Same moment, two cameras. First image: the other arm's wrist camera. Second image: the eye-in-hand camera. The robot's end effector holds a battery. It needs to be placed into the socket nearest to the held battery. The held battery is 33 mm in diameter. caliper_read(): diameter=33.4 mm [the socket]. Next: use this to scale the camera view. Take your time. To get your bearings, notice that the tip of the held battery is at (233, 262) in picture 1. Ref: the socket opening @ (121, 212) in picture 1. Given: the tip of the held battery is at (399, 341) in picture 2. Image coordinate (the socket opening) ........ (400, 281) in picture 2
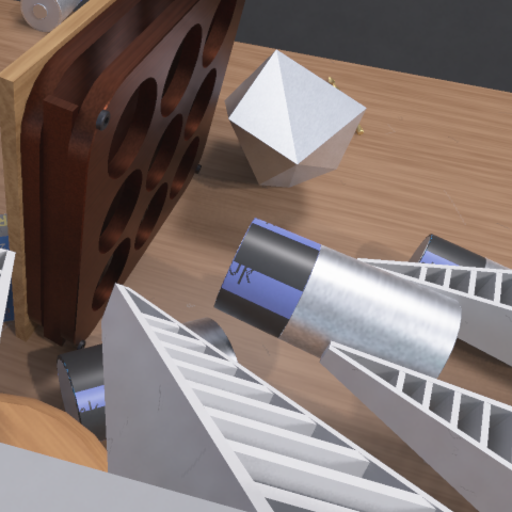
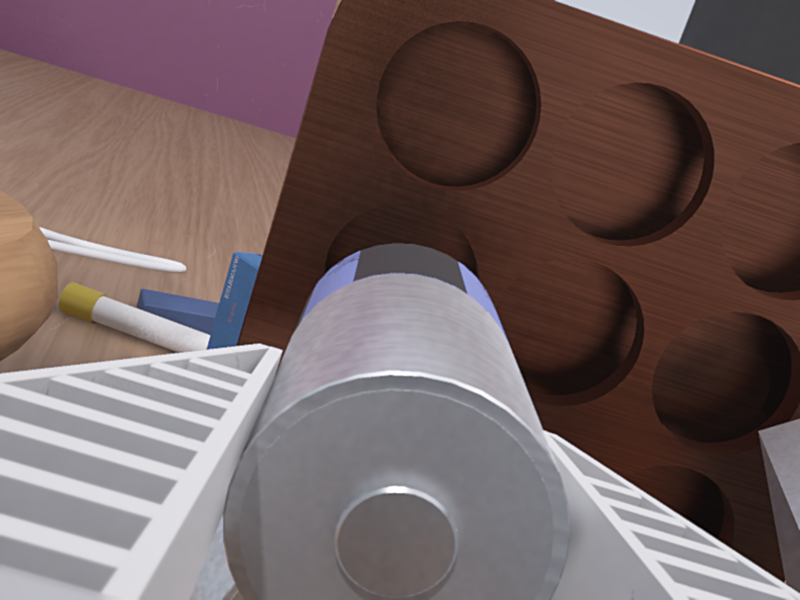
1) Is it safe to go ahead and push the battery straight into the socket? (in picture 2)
Yes. It's lined up and straight, so guide it straight in.
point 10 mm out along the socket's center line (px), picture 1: (146, 223)
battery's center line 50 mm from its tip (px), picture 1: (392, 333)
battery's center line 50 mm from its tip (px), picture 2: (397, 483)
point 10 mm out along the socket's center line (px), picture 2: (400, 292)
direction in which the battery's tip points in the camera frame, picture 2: [0.00, -0.26, 0.97]
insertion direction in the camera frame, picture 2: [0.01, -0.26, 0.97]
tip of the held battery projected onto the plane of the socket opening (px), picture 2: (400, 281)
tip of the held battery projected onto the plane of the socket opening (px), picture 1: (121, 211)
